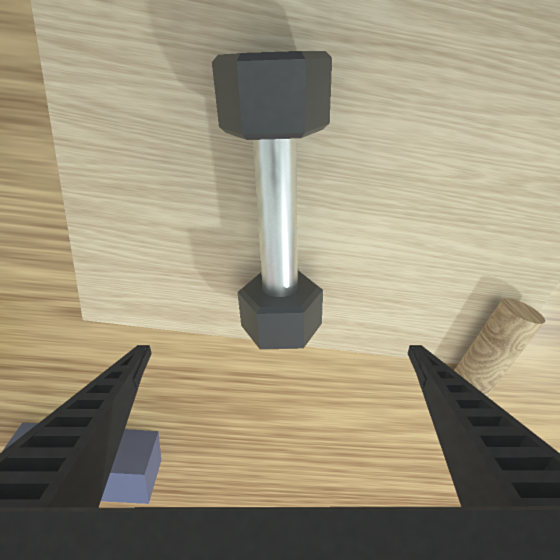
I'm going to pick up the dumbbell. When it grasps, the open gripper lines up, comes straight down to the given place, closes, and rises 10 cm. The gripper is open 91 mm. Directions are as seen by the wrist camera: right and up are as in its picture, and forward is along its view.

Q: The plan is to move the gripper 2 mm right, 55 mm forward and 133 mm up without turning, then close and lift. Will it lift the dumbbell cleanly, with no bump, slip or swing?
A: No

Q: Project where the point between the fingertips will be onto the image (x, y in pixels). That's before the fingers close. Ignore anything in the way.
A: (284, 66)

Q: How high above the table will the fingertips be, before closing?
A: 21 mm

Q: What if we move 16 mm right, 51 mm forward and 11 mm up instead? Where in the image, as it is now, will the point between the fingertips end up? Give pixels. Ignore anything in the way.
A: (312, 306)

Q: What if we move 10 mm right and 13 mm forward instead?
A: (304, 343)

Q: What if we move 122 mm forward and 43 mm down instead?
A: (279, 377)

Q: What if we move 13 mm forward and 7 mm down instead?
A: (279, 360)

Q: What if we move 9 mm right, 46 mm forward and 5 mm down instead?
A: (298, 341)

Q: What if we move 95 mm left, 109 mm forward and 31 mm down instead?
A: (135, 363)

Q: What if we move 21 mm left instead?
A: (220, 349)
